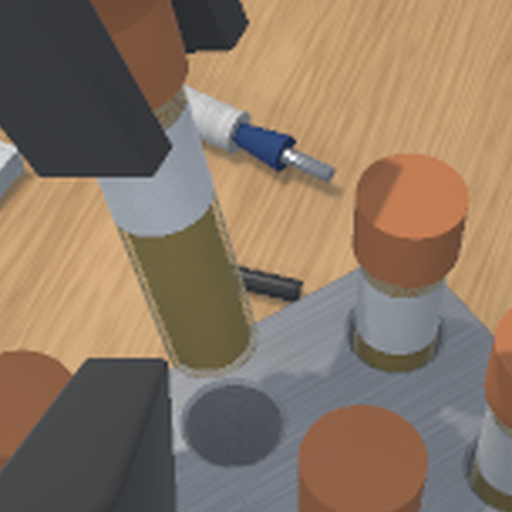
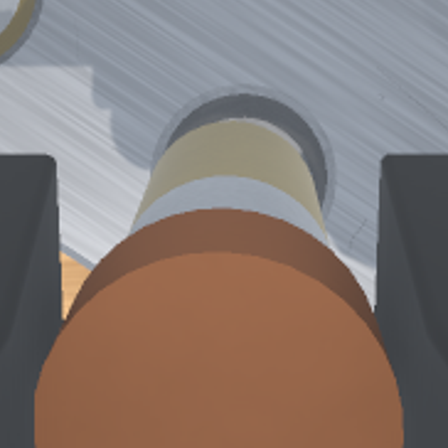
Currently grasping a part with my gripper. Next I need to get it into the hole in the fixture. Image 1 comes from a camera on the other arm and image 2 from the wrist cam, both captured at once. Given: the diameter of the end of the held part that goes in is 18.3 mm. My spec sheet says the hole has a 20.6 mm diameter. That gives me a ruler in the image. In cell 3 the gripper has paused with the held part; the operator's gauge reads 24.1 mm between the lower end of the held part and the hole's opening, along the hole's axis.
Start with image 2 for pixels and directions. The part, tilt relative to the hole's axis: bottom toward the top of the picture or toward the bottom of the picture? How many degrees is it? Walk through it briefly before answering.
Bottom at [231, 204]
50 mm back along its center line: [224, 312]
If it were straight, that would be at [231, 185]
The difference has a component of 127.6 px toward the bottom of the picture
At about 12.97 px/mm, that's 127.6 / 12.97 = 9.8 mm
Its top leans asin(9.8 / 50) = 11° that way, so its bottom points toward the top of the picture
Final answer: up, 11°

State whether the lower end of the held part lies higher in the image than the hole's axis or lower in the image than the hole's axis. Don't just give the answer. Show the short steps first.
Bottom at [231, 204], hole at [243, 177]
Gap along the axis ≈ 24.1 mm
Pushed straight in, it lands at [231, 210]
Its miss has a component of 33.3 px toward the bottom of the picture
Scale that way ≈ 8.18 px/mm
Offset = 33.3 / 8.18 = 4.1 mm
Final answer: lower
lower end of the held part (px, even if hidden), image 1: [213, 345]
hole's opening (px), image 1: [233, 422]
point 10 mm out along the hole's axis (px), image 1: [232, 396]
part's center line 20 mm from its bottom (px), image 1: [189, 276]
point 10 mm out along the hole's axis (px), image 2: [244, 173]
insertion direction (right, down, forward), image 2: [0.01, 0.00, 1.00]
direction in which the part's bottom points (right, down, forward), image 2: [0.02, -0.20, 0.98]
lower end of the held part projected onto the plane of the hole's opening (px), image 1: [219, 410]
